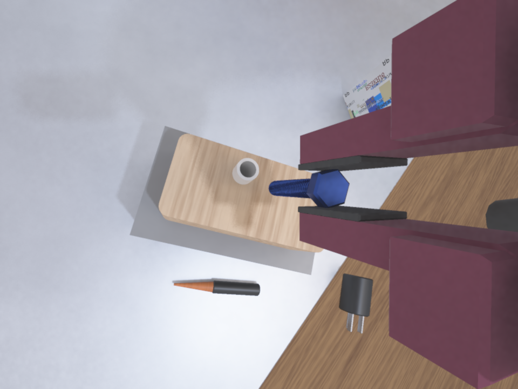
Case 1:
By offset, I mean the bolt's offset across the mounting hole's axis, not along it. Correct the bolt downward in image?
No
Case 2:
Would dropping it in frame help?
No
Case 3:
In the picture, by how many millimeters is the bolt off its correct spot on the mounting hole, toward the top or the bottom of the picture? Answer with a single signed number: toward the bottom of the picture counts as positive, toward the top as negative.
+9 mm
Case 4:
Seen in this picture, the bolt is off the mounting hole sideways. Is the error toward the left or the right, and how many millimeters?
Toward the right, 15 mm
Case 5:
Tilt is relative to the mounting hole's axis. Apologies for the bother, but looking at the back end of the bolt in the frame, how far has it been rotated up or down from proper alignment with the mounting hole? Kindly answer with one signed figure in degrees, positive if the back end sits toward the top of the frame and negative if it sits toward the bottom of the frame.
-10°
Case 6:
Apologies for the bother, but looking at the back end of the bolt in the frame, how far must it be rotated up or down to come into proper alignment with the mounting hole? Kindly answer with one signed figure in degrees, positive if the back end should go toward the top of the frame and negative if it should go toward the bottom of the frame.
+10°
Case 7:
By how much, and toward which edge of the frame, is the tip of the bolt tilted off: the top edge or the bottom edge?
10° toward the top edge
